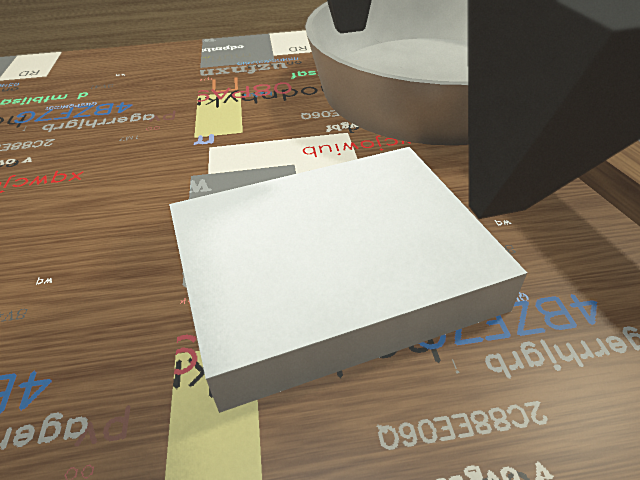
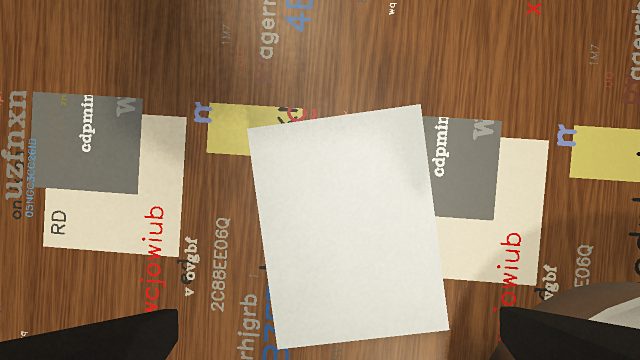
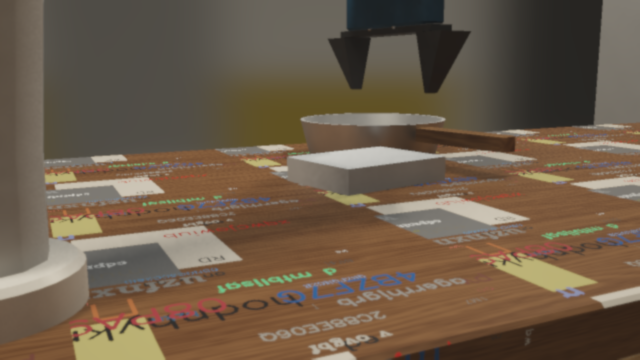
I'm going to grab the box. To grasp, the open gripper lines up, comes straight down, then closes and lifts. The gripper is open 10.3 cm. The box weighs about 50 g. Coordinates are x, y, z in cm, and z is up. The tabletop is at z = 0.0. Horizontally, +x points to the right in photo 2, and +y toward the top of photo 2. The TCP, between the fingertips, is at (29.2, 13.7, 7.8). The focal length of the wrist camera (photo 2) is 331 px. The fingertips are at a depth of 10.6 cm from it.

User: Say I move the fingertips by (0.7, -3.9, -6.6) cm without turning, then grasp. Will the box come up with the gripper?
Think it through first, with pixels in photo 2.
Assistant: Open fingertips: (250, 340) and (448, 339)
Their height above the table: 1.2 cm
Way in: clear.
The fingers overlap it by 0.9 cm from their tips.
They meet a corner or a slope.
That's too steep for friction to hold.
Answer: No.

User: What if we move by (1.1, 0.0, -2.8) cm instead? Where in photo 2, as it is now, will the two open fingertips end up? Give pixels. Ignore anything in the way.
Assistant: (236, 293) and (493, 291)

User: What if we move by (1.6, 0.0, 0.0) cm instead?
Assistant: (227, 324) and (553, 323)
